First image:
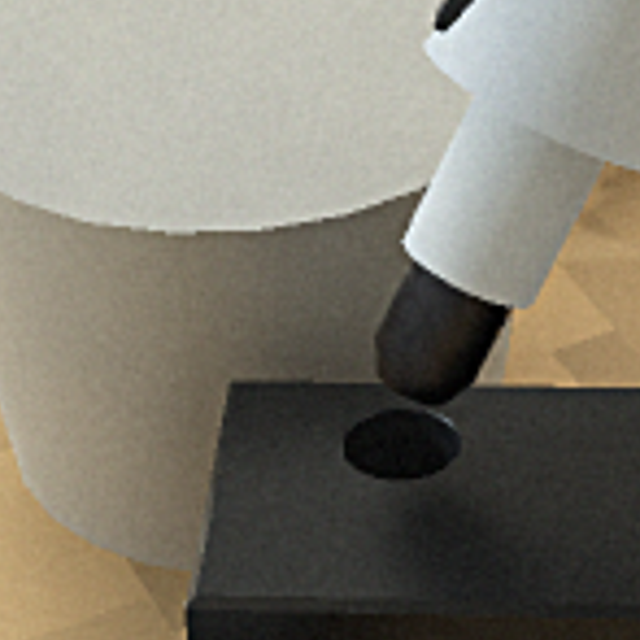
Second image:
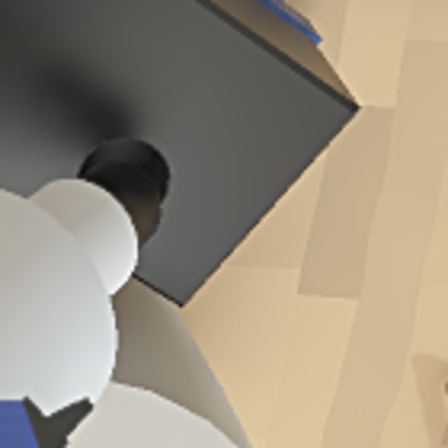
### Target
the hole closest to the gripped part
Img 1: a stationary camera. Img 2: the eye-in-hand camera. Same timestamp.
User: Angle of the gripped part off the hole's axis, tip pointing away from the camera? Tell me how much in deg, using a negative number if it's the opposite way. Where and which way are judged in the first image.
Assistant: -16
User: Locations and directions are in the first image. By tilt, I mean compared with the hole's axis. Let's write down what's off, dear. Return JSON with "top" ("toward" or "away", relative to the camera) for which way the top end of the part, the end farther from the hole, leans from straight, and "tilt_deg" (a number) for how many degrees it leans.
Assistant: {"top": "away", "tilt_deg": 16}
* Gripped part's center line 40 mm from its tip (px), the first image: [569, 69]
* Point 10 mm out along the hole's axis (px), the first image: [398, 371]
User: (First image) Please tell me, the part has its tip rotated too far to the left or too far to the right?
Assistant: Too far to the left.
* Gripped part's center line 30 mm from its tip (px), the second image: [21, 287]
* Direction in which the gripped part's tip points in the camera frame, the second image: [0.53, -0.35, 0.78]
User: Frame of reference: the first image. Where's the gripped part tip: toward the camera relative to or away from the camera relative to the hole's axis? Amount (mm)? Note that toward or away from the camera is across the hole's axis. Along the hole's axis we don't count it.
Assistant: Toward, 2 mm
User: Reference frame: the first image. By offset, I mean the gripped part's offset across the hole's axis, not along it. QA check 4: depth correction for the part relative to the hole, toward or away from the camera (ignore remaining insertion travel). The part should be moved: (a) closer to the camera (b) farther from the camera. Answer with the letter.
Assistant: b
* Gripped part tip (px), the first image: [410, 387]
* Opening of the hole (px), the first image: [401, 443]
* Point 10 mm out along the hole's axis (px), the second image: [131, 212]
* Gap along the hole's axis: 9 mm
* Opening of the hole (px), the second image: [123, 180]
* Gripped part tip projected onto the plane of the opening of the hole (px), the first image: [412, 455]
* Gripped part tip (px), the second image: [131, 193]
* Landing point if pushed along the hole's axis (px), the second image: [124, 164]
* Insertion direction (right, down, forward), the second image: [0.00, -0.42, 0.91]
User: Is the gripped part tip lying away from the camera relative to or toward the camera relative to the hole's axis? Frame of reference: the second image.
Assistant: Toward
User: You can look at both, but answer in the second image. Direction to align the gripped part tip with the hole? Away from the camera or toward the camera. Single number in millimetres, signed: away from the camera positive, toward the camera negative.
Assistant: 2
